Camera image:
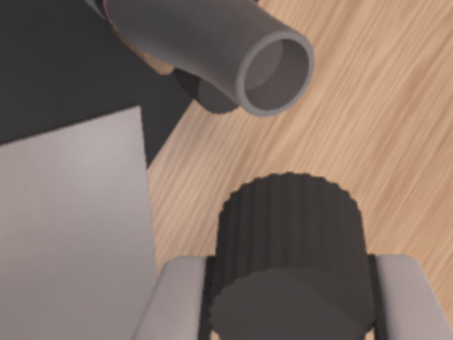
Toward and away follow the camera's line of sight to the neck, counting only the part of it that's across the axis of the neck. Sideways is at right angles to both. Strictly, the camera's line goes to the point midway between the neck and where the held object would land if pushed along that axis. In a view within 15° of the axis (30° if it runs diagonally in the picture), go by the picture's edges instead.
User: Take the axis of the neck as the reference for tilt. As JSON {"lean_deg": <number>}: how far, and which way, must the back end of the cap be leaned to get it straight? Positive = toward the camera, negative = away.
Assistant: {"lean_deg": -17.7}
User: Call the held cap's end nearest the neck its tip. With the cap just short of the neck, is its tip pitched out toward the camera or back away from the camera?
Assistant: Back away from the camera
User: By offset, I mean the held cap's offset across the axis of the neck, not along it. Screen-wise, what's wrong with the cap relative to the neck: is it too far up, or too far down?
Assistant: It's too far down on the screen.
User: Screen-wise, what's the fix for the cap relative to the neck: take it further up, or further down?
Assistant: Take it further up on the screen.
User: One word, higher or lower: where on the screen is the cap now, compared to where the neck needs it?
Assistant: lower
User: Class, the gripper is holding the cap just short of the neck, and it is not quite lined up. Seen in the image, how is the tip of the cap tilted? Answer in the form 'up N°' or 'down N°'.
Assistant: up 29.9°
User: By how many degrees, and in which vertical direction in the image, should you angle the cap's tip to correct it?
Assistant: 29.9° down
